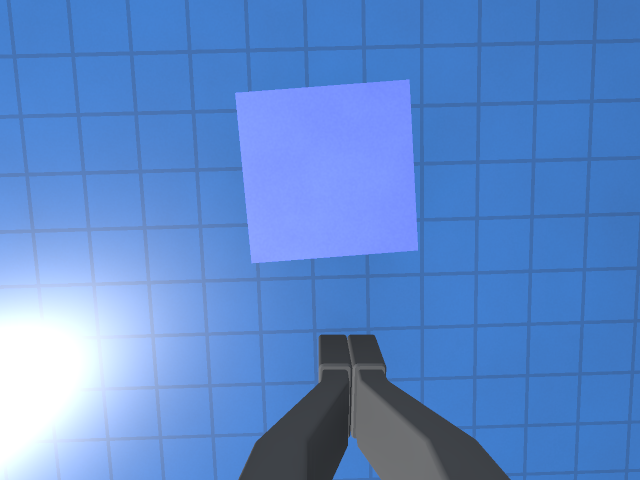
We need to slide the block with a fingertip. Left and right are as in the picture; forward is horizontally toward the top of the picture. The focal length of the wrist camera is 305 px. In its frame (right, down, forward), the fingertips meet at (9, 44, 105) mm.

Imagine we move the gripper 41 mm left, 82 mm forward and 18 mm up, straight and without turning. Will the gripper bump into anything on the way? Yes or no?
Yes

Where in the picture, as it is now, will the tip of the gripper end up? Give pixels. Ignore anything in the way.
(199, 99)

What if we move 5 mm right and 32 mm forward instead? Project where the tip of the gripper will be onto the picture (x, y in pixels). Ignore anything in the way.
(361, 276)

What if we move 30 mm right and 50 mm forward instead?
(438, 222)

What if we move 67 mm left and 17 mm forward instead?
(149, 320)

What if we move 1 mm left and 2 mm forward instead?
(343, 362)
